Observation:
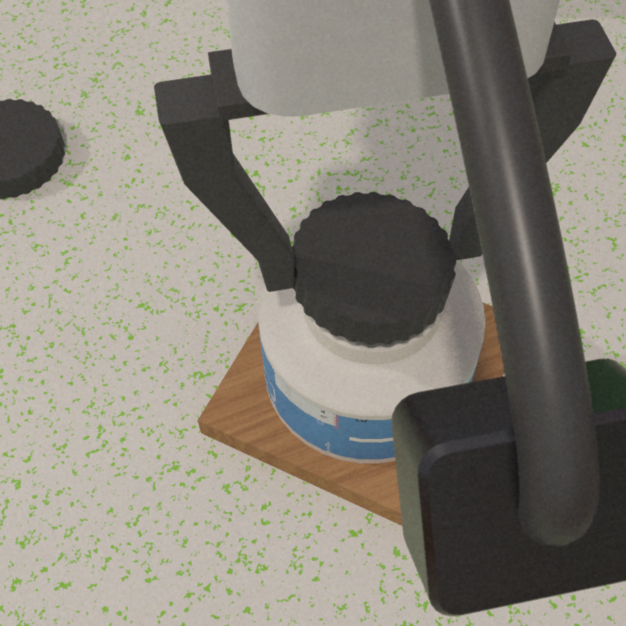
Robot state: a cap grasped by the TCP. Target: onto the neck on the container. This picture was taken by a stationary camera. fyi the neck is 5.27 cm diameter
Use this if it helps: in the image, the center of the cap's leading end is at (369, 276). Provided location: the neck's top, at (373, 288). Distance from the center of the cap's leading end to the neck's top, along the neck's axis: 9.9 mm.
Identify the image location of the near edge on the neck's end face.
(369, 347)

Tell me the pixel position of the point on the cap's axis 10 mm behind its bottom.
(373, 259)

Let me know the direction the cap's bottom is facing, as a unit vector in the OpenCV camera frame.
[-0.07, 0.55, 0.83]

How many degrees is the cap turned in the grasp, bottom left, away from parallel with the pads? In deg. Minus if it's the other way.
4.9

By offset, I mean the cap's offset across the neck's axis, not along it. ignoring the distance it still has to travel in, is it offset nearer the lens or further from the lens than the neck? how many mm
nearer the lens, 2 mm

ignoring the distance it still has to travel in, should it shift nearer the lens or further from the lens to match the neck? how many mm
further from the lens, 2 mm

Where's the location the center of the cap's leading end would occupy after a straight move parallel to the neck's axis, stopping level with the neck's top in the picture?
(368, 291)

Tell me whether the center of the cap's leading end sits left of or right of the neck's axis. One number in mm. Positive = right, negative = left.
-2

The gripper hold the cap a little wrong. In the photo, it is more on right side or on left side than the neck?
Left side

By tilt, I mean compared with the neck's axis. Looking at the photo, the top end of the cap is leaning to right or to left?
right
